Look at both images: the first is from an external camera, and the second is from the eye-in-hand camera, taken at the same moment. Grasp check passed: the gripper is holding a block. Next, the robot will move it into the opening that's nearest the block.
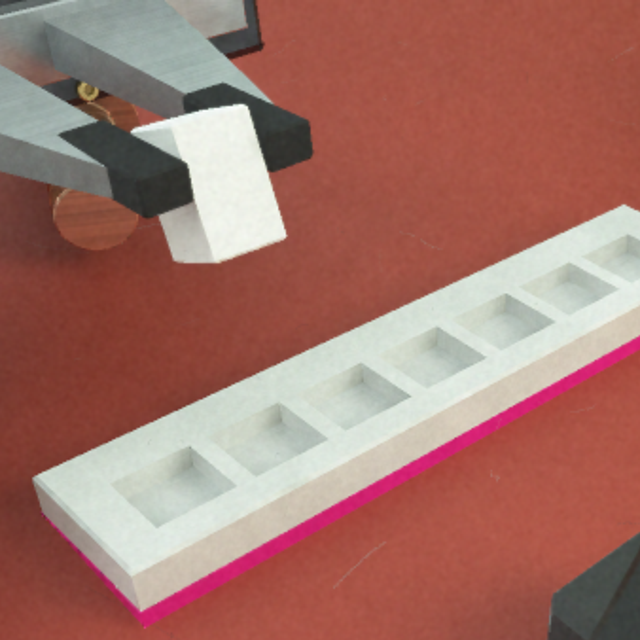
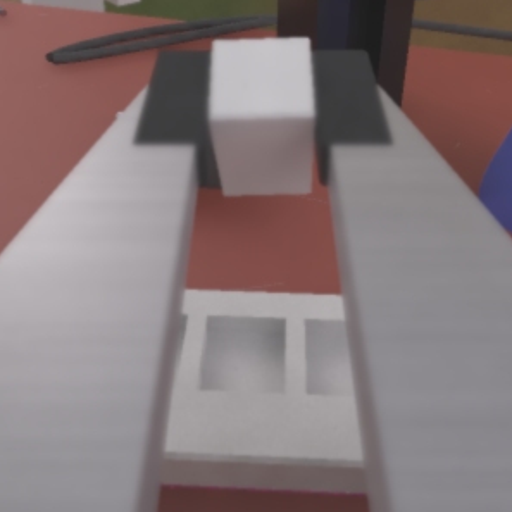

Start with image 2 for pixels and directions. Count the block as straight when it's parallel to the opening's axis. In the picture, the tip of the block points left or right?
right
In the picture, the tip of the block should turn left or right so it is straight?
left
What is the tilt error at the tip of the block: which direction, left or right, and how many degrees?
Right, 3°
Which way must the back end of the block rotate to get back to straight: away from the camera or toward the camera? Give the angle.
Away from the camera, 21°
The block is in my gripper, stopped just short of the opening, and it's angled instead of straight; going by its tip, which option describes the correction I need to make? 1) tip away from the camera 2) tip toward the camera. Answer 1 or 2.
2
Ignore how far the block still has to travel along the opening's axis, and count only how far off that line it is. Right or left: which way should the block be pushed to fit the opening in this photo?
It should be pushed to the left.
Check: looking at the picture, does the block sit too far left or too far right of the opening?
Too far right
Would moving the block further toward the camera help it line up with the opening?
Yes
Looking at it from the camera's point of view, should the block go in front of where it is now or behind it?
front
